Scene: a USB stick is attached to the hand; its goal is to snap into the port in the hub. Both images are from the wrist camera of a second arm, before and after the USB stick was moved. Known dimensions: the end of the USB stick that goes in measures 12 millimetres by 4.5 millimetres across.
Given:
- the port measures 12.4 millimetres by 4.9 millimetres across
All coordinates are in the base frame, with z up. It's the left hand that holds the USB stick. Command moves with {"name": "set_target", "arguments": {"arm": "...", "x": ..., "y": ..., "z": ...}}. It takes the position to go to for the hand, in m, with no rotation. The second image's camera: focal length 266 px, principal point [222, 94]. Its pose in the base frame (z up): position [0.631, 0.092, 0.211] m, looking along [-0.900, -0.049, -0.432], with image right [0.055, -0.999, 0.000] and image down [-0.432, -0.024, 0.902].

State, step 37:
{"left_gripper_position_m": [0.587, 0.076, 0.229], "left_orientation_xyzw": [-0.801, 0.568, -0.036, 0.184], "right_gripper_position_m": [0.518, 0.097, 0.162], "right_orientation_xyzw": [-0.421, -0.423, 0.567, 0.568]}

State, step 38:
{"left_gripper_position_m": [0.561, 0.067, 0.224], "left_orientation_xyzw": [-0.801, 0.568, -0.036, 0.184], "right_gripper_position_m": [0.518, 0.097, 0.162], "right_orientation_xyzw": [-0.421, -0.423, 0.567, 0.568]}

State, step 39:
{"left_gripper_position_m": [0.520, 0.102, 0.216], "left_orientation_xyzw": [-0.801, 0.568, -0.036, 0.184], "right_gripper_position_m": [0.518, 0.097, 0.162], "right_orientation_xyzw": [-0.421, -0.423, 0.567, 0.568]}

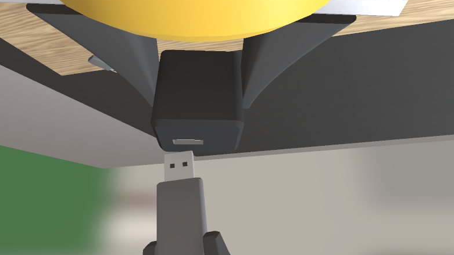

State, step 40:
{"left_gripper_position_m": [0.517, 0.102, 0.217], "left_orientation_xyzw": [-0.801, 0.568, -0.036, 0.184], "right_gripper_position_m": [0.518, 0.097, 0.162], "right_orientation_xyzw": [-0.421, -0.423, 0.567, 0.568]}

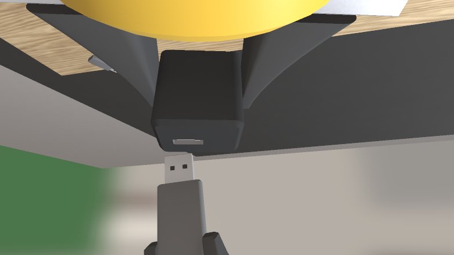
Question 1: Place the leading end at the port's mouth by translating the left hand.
{"name": "set_target", "arguments": {"arm": "left", "x": 0.529, "y": 0.097, "z": 0.214}}
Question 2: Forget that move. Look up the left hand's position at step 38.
[0.561, 0.067, 0.224]
